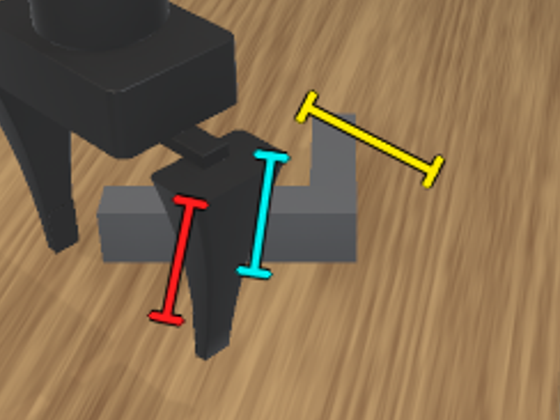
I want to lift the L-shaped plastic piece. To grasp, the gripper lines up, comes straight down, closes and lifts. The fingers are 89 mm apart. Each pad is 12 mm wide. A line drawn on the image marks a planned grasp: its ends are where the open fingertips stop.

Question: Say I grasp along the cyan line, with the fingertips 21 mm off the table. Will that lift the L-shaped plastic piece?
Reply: Yes.
